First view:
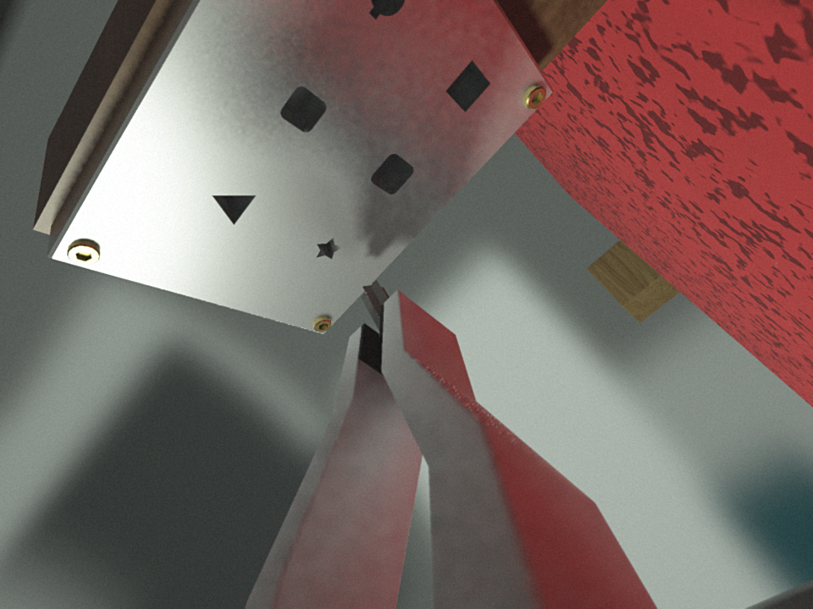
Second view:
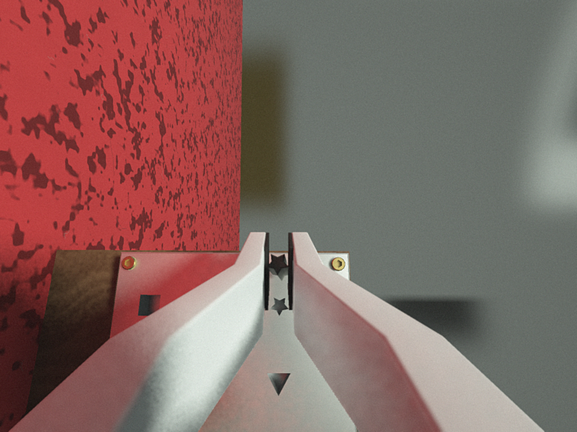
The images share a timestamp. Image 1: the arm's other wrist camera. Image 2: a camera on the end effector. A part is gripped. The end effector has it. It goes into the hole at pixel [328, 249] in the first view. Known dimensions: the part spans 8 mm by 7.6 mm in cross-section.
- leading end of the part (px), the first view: [371, 289]
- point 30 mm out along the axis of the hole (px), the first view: [361, 320]
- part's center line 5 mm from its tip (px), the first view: [377, 299]
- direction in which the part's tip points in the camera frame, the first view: [-0.43, -0.68, 0.59]
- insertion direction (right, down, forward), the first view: [-0.40, -0.70, 0.59]
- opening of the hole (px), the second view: [279, 305]
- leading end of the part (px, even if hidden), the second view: [281, 271]
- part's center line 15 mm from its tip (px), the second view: [279, 267]
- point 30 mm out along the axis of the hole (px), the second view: [277, 307]
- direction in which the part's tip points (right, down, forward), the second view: [0.03, 0.27, 0.96]
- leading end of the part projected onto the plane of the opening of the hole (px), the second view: [282, 273]
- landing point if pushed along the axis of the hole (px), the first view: [359, 267]
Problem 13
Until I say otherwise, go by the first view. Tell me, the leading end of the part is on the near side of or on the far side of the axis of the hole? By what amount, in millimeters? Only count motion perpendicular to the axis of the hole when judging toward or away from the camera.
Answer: far side, 13.2 mm
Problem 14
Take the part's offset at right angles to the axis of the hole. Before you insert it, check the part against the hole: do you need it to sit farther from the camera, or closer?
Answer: Closer
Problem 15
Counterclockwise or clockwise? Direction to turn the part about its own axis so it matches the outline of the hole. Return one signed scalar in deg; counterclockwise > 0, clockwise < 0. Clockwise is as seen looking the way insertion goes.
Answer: -1
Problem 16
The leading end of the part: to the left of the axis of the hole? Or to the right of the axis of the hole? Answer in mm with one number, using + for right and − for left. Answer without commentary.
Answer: 6.5
